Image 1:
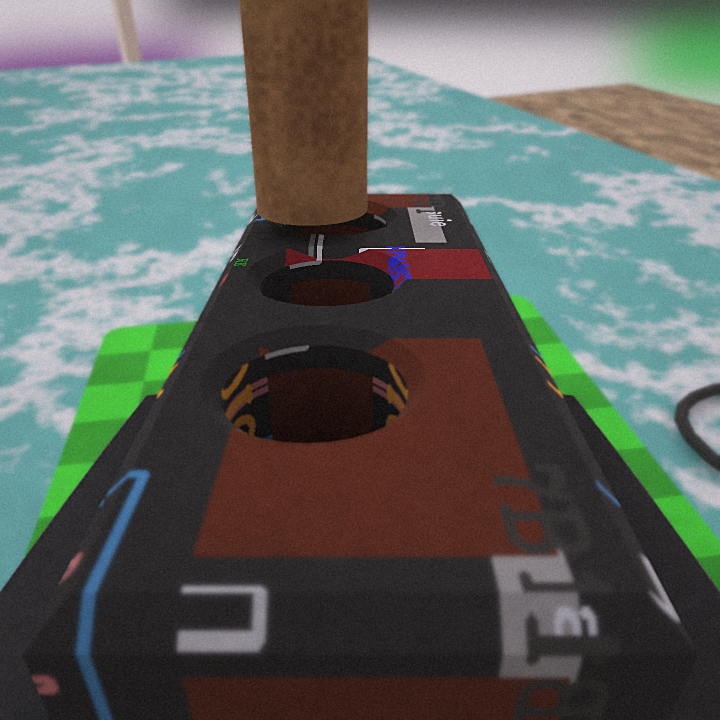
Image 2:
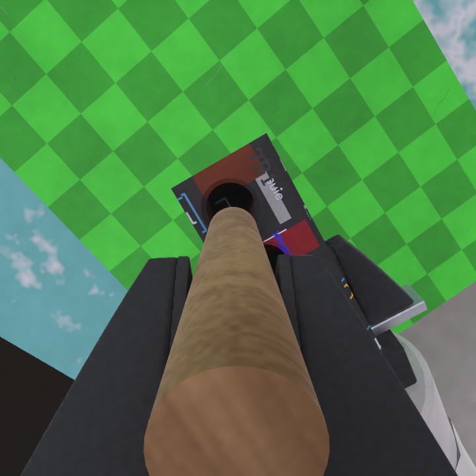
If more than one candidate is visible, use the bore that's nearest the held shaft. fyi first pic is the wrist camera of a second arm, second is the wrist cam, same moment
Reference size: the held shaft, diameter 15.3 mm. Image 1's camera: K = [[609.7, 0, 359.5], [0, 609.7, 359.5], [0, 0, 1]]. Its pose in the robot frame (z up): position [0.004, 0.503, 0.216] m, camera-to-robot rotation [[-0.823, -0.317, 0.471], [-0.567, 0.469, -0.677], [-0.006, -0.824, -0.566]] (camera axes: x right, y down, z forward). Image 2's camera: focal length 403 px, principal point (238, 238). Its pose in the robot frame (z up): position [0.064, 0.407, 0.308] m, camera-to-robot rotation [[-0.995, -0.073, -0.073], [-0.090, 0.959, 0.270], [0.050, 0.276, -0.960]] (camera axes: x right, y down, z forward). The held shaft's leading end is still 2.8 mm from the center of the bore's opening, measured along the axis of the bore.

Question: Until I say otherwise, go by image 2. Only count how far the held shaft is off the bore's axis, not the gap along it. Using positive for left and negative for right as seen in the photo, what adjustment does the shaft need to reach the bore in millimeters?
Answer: +0.8 mm
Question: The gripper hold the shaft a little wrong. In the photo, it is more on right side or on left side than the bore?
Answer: Right side
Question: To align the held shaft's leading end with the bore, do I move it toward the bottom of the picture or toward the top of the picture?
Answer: Up
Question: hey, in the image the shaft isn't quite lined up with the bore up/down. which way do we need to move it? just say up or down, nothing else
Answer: up
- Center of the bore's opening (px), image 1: (334, 214)
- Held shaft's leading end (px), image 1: (312, 208)
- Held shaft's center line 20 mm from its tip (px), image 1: (306, 47)
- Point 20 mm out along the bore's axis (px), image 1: (331, 67)
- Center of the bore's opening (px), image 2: (230, 207)
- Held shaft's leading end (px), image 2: (233, 231)
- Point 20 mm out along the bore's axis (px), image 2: (230, 217)
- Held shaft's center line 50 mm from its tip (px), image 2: (233, 279)
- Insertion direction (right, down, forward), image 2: [-0.02, -0.21, 0.98]
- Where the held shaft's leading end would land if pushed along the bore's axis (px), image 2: (232, 229)
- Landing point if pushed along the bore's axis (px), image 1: (313, 228)
